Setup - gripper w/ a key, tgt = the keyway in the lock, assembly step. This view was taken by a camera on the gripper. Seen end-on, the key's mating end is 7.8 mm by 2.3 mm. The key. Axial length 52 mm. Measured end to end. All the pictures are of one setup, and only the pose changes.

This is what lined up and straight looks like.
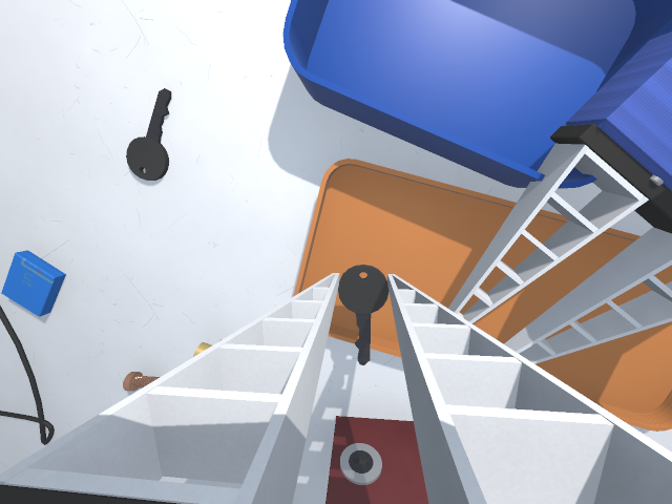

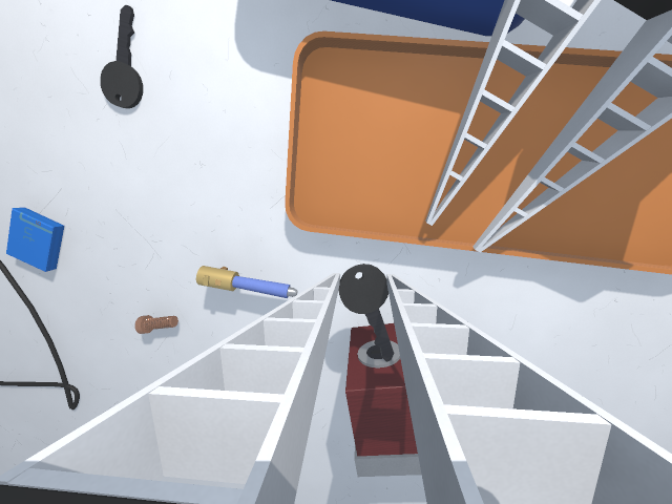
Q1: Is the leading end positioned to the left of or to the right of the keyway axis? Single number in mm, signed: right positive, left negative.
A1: +4.0
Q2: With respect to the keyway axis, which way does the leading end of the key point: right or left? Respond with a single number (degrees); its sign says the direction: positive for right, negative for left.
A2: +10
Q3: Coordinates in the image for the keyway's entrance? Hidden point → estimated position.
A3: (379, 351)
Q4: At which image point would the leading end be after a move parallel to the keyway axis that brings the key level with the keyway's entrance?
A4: (388, 360)
